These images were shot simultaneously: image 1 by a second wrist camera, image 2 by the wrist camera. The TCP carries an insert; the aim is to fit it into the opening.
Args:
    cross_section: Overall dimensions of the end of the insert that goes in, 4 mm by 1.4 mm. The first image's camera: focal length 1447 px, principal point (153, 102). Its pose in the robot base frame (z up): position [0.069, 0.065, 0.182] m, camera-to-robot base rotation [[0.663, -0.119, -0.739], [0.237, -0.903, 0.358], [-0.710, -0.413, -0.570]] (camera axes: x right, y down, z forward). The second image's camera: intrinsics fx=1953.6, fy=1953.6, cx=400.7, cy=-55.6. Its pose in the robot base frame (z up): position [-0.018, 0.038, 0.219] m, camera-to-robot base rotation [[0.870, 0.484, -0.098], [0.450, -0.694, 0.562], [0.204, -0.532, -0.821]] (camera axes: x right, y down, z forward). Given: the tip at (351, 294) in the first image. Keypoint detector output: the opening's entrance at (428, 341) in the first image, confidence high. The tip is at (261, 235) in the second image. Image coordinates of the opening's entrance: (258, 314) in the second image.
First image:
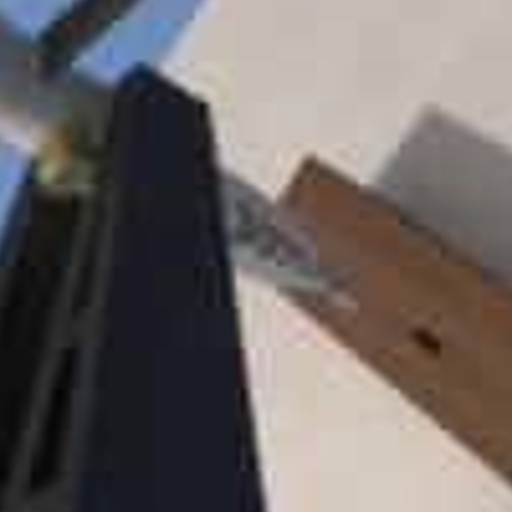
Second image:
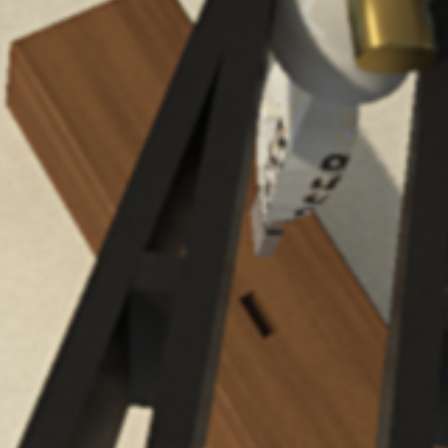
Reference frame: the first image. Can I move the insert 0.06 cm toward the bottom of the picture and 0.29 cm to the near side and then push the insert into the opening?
No. Swing the insert's tail end 3 deg toward the bottom of the picture, pivoting on its tip. Twist it 25 deg counterclockwise, as seen from its tail end. Then make that move, and push it straight in.
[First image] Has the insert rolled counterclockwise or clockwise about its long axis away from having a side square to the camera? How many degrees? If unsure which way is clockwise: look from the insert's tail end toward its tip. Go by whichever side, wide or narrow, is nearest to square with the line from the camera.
Can't tell exactly from this view: probably between 52 deg clockwise and 10 deg clockwise. I'd look again from closer, or from another side.
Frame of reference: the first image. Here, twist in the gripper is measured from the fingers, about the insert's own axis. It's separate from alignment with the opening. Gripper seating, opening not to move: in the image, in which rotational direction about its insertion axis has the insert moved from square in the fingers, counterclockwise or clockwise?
Counterclockwise
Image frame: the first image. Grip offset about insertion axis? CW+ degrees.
-14°
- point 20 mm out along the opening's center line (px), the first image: (306, 276)
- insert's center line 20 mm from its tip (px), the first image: (224, 215)
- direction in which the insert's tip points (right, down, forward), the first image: [0.69, 0.46, 0.56]
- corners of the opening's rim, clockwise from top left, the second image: (238, 298), (254, 290), (279, 330), (263, 339)
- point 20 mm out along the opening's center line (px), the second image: (296, 216)
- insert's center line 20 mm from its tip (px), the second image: (309, 115)
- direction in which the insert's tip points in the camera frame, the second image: [-0.23, 0.56, 0.80]
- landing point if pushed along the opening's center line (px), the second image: (243, 285)
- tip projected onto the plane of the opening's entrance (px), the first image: (412, 326)
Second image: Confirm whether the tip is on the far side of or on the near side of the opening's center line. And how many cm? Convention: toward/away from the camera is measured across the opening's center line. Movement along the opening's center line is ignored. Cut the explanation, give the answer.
0.20 cm to the far side
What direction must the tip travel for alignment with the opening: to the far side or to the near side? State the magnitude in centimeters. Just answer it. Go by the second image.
0.20 cm to the near side
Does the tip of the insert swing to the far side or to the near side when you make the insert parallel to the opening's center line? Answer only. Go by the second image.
far side
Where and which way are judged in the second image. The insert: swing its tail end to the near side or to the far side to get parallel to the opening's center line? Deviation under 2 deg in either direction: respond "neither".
near side
